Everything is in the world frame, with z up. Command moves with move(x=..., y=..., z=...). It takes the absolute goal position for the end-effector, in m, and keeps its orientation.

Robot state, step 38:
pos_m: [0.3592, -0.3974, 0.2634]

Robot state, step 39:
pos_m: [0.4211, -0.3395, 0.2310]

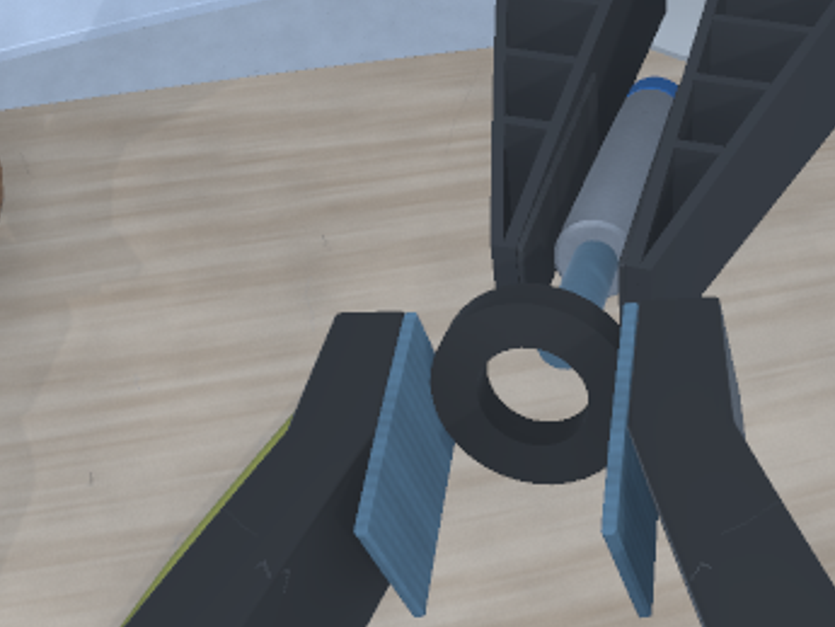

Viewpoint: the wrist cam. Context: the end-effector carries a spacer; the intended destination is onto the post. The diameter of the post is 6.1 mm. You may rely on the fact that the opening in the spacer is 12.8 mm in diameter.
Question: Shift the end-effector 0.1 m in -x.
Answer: move(x=0.3211, y=-0.3395, z=0.2310)
